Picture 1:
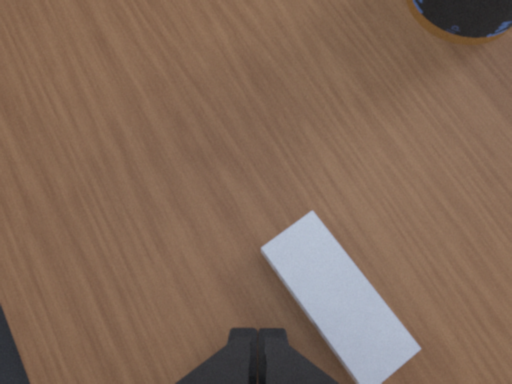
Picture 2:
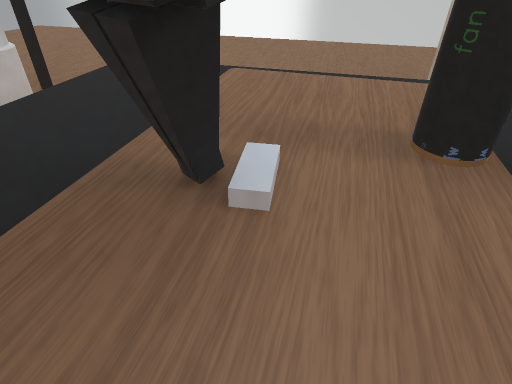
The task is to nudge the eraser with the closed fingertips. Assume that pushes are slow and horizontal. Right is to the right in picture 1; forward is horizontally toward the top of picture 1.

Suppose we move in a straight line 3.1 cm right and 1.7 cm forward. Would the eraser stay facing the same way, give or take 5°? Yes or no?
No
